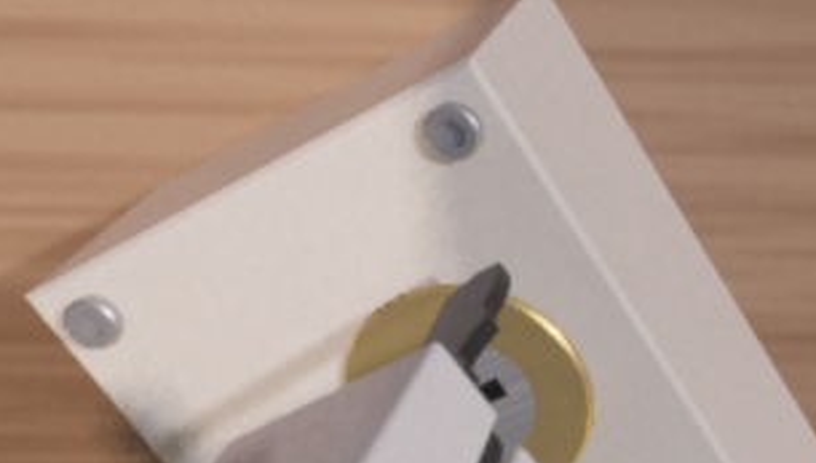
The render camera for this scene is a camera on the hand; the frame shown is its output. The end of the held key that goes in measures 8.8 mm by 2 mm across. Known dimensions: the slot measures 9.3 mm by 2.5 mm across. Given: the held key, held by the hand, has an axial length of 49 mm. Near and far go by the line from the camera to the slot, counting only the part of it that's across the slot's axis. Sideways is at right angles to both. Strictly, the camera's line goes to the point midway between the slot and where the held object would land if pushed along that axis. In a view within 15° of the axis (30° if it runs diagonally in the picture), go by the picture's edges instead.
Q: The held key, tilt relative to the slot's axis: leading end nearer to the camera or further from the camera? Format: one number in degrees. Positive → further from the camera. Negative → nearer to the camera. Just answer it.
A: -6
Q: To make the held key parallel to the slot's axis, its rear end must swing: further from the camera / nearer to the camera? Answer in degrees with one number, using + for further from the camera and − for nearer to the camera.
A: -6
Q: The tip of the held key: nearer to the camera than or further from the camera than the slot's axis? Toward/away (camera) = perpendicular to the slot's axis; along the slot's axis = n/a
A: Nearer
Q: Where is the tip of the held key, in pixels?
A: (494, 274)
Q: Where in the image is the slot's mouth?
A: (467, 402)
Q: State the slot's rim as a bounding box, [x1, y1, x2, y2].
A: [425, 376, 509, 428]
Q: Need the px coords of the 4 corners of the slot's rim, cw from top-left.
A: (425, 411), (496, 376), (509, 394), (438, 428)
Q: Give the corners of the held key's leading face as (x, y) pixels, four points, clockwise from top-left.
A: (478, 271), (499, 261), (511, 277), (490, 287)
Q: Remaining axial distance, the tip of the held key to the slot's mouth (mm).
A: 7.1 mm
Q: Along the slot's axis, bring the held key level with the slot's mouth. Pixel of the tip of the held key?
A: (510, 248)
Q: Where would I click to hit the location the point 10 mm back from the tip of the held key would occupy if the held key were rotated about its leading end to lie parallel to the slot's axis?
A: (471, 315)
